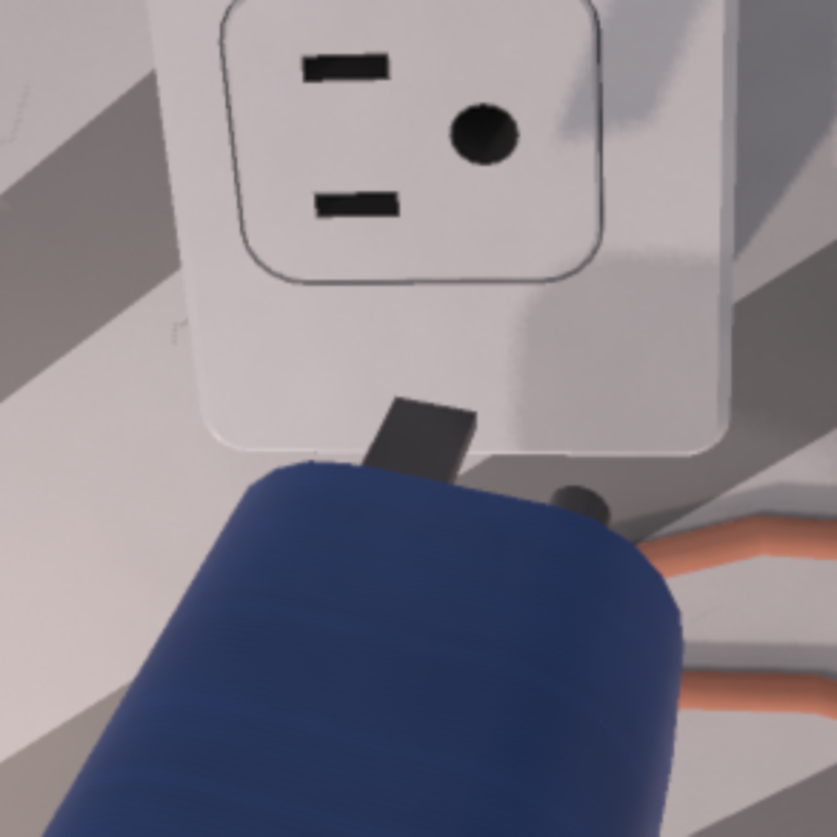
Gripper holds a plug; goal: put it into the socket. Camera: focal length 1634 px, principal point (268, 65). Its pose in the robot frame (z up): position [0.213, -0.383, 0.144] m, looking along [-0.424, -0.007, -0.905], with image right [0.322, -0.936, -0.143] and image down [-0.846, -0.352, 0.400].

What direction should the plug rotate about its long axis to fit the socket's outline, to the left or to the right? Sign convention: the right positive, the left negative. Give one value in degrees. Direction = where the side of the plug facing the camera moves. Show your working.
Across its tip, its midline runs from (397, 470) to (611, 514)
Matched to the socket, that would run from (397, 476) to (611, 508)
So it's rolled about 4° to the right
Answer: -4
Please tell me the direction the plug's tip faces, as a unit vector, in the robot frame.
[0.08, -0.19, -0.98]
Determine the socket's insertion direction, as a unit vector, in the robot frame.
[0.00, 0.00, -1.00]
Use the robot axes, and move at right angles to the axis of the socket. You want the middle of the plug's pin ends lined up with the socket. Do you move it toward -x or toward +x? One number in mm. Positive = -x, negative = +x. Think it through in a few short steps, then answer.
Move to the right ≈ -9.0 mm, along [0.31, -0.95, 0.00]
Move further from the camera ≈ -18.8 mm, along [-0.95, -0.31, 0.00]
x: -9.0 × 0.31 + -18.8 × -0.95 = 15.1 mm
Answer: -15.1
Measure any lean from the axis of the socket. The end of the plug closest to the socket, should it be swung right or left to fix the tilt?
It should be swung left.
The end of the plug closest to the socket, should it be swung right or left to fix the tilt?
It should be swung left.
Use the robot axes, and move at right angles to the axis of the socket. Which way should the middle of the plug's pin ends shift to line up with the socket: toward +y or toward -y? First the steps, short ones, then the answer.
Move to the right ≈ -9.0 mm, along [0.31, -0.95, 0.00]
Move further from the camera ≈ -18.8 mm, along [-0.95, -0.31, 0.00]
y: -9.0 × -0.95 + -18.8 × -0.31 = 14.4 mm
Answer: +y
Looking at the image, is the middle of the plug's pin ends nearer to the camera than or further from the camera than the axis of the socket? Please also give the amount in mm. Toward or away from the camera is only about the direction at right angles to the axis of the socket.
18.8 mm further
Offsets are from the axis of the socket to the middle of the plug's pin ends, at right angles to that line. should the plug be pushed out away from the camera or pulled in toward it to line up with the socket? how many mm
pulled in toward the camera, 18.8 mm
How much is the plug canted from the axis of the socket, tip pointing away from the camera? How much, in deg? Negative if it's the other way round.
-1
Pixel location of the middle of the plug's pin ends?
(501, 492)
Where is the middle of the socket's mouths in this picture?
(412, 136)
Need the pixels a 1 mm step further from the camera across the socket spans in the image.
10.8
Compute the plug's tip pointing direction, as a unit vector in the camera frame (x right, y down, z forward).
[0.35, -0.39, 0.86]
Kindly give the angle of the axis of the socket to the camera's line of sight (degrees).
26
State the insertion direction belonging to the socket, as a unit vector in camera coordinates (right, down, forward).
[0.14, -0.40, 0.91]
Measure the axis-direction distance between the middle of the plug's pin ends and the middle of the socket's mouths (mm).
20.9
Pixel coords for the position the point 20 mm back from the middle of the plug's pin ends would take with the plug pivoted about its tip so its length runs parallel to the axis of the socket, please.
(497, 690)
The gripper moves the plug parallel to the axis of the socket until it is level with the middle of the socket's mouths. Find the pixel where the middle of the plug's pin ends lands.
(505, 338)
